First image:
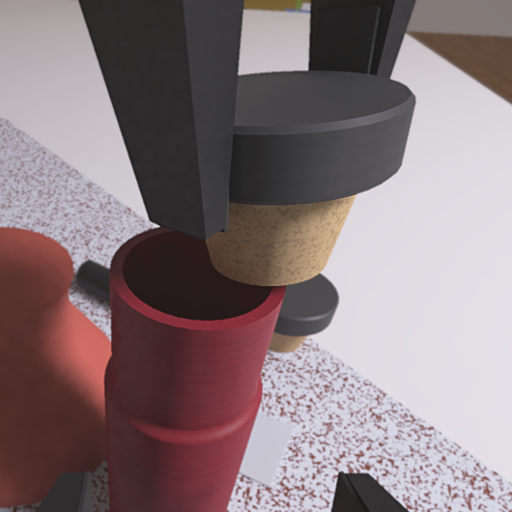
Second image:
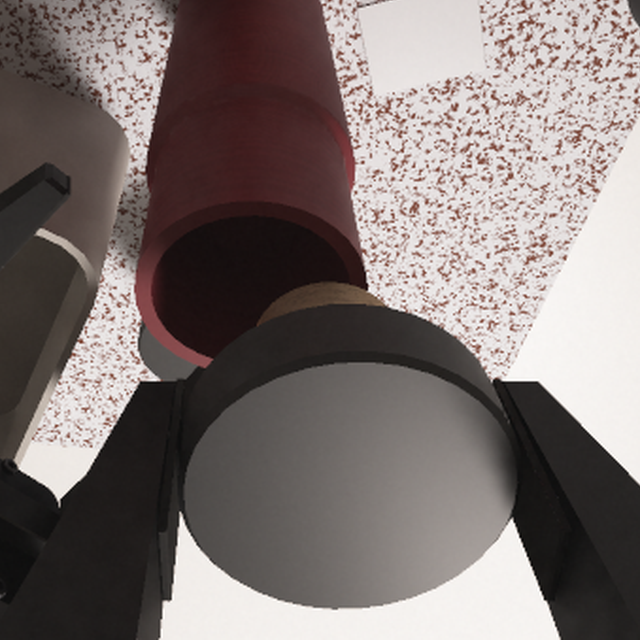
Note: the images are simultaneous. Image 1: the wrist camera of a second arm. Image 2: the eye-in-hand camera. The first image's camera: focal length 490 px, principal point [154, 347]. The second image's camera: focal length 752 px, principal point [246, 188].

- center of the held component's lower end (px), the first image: [267, 256]
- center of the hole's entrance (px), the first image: [197, 270]
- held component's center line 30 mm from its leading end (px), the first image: [277, 117]
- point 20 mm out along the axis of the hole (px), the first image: [208, 188]
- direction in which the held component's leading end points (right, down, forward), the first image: [0.08, 0.79, 0.61]
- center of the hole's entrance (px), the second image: [250, 295]
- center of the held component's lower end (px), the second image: [325, 345]
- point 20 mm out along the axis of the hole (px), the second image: [251, 386]
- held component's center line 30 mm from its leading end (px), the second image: [346, 474]
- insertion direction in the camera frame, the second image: [0.00, -0.57, 0.82]
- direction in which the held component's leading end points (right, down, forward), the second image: [0.00, -0.42, 0.91]
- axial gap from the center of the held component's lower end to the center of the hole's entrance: 2 mm
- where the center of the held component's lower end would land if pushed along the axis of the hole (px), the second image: [324, 335]
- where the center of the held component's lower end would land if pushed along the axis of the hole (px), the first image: [265, 265]
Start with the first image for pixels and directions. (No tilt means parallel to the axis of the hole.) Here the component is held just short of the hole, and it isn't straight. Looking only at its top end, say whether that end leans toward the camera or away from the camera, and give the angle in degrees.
Away from the camera, 5°
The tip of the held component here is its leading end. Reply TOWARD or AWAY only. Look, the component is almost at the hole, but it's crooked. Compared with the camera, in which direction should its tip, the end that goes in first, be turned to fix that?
AWAY
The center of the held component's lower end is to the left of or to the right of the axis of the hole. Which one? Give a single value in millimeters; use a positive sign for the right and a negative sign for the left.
15
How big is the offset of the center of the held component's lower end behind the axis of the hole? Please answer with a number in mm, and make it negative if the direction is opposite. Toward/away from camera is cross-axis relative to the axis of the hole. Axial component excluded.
7
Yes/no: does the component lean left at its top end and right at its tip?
yes
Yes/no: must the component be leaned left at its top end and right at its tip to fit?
no
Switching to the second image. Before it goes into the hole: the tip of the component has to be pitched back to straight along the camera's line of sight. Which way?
Toward the lens
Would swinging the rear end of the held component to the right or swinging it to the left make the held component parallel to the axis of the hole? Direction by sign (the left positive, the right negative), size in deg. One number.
1
